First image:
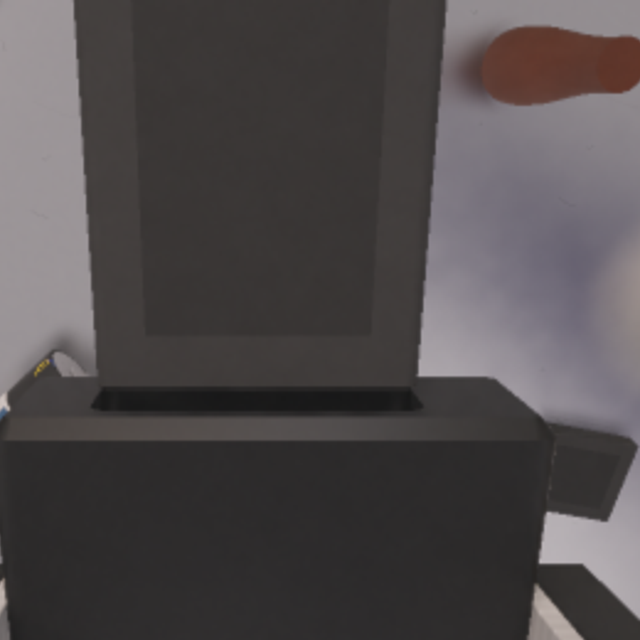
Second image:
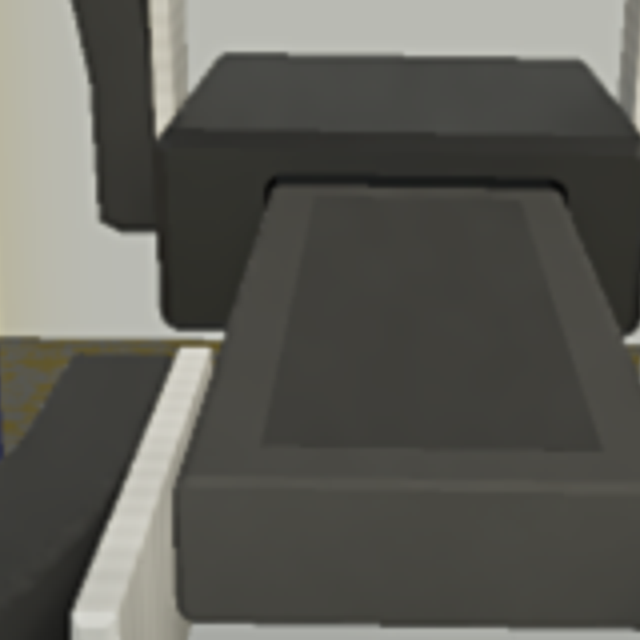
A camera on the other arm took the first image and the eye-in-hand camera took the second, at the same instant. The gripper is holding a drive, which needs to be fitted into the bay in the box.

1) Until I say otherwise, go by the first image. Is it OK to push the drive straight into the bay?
Yes. It's lined up and straight, so push it straight in.
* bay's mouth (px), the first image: (256, 398)
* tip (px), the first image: (256, 382)
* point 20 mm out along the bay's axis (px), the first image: (258, 169)
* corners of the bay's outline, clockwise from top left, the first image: (102, 386), (408, 386), (428, 411), (86, 411)
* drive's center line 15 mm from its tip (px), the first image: (257, 212)
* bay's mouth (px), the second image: (415, 228)
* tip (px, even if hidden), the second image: (415, 232)
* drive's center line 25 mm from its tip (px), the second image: (419, 303)
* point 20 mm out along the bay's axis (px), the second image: (418, 282)
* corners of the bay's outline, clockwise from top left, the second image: (263, 173), (569, 178), (563, 283), (264, 278)
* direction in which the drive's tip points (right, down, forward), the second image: [0.00, -0.38, 0.93]
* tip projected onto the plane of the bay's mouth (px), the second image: (415, 228)
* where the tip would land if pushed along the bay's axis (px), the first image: (256, 398)
